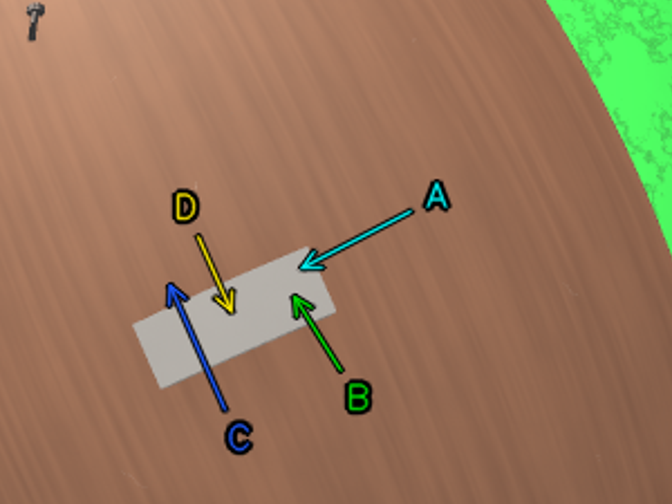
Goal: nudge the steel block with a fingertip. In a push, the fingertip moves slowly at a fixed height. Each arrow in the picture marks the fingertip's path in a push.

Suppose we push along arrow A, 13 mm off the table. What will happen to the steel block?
It slides along with almost no turn.
